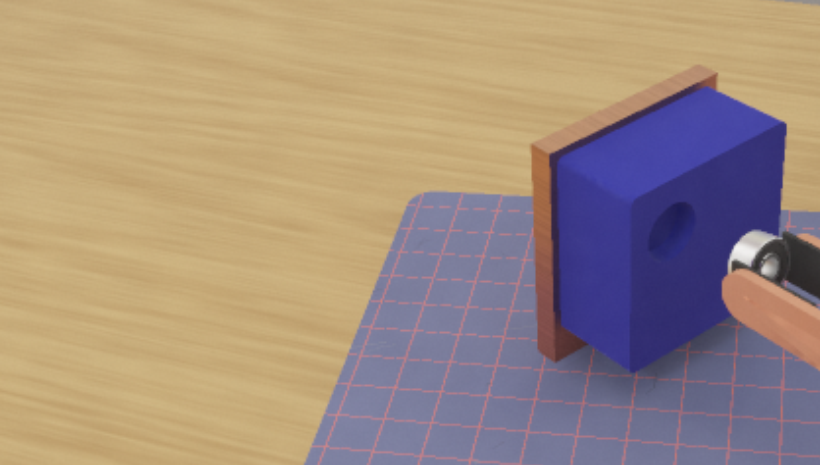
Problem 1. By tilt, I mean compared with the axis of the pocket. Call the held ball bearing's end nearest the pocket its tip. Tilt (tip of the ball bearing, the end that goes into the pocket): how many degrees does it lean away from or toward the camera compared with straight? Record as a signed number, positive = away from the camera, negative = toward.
3°
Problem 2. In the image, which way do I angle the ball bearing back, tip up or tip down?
Tip up
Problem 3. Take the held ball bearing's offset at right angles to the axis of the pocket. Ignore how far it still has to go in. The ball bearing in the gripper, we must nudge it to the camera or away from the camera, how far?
Away from the camera, 3.2 mm.
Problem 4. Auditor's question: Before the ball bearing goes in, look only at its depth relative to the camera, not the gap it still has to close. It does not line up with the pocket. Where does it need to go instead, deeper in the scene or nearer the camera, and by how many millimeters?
Deeper in the scene, 3.2 mm
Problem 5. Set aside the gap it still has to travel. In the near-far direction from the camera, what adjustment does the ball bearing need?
Move it farther from the camera.
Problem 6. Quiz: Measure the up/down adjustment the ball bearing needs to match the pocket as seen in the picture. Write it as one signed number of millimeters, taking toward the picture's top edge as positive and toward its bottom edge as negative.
-3.4 mm
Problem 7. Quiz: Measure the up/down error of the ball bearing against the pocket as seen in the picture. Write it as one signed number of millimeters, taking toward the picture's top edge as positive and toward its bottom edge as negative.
+3.4 mm
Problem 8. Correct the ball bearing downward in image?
Yes
